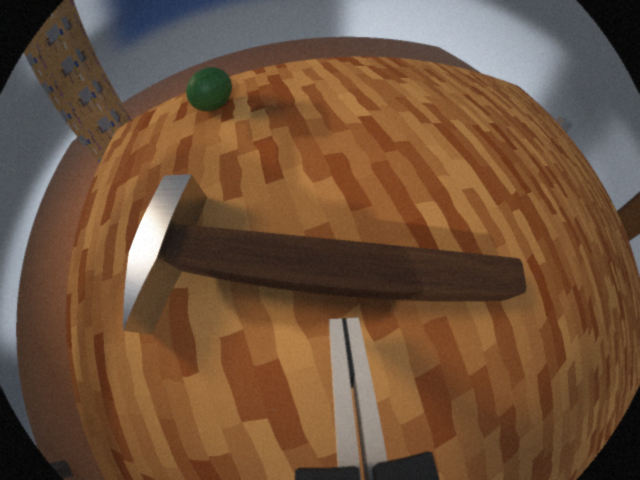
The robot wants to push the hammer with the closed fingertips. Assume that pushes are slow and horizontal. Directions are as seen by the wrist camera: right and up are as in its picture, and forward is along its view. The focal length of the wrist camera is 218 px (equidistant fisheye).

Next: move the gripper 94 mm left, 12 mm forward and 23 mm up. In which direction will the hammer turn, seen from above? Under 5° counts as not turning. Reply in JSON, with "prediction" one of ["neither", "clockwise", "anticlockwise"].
{"prediction": "neither"}
